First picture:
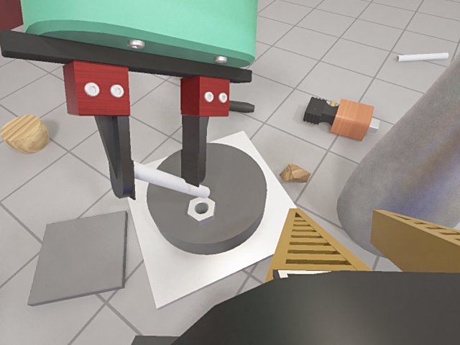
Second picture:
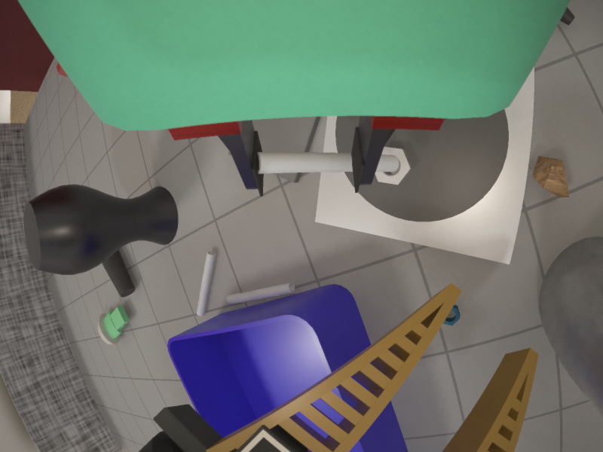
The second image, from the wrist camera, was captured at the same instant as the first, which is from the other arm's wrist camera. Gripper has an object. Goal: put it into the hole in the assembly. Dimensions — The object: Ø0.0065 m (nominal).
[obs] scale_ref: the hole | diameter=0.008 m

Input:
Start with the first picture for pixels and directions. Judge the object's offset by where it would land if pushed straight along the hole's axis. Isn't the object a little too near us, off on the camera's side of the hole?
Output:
No
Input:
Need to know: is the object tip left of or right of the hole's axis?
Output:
Right
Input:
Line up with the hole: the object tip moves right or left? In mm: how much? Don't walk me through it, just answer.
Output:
3.7 mm left
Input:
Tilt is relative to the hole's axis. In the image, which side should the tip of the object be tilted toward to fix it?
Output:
Left
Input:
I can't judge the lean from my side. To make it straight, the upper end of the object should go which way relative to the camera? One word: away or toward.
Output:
away
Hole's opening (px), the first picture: (201, 207)
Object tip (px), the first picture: (204, 192)
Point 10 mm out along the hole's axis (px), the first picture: (199, 198)
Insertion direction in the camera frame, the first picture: [0.03, 0.60, 0.80]
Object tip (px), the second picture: (392, 163)
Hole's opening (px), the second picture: (390, 165)
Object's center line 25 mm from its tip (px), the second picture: (338, 162)
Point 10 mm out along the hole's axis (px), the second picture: (384, 164)
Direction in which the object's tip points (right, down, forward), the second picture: [0.89, -0.10, 0.45]
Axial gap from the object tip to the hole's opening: 12.8 mm
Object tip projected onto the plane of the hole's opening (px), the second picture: (399, 165)
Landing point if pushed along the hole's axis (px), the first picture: (207, 204)
